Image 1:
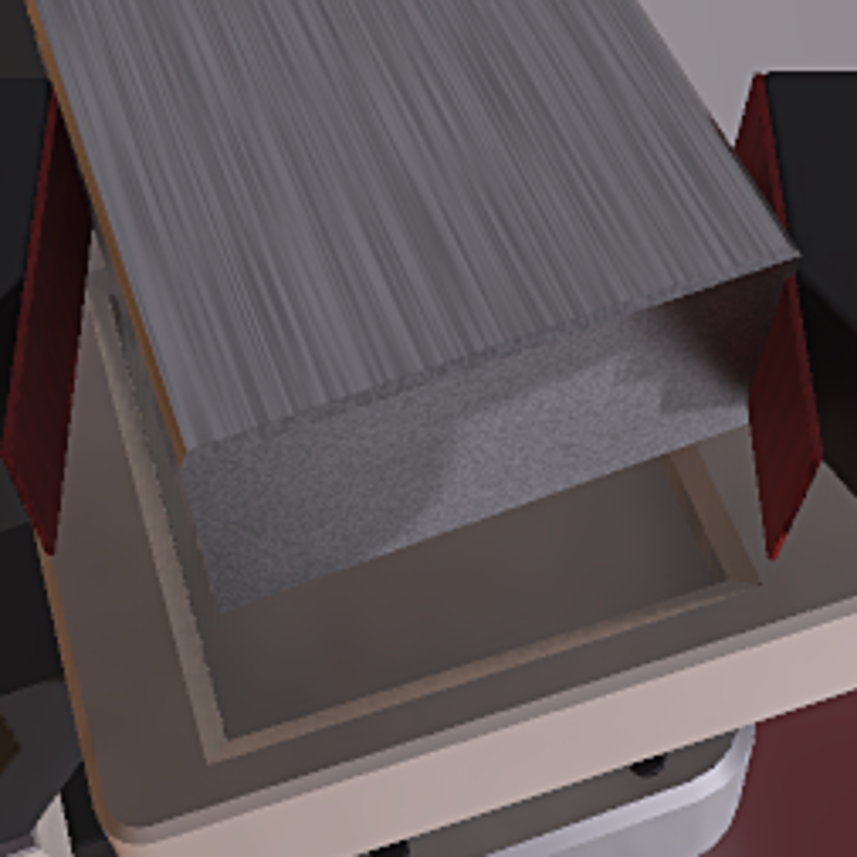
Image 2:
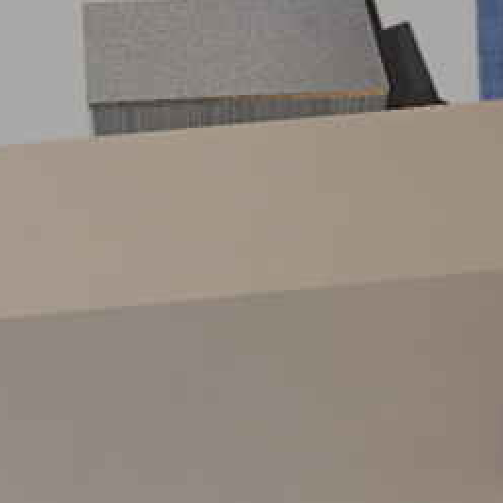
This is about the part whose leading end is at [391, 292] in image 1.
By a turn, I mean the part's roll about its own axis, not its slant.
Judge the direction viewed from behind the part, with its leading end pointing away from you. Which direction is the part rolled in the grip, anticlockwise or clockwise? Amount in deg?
anticlockwise, 21°
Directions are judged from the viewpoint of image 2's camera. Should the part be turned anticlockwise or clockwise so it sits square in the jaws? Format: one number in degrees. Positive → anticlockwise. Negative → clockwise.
21
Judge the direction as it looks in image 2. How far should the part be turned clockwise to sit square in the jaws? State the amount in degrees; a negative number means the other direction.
-21
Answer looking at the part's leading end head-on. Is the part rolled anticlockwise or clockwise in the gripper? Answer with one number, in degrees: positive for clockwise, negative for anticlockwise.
21
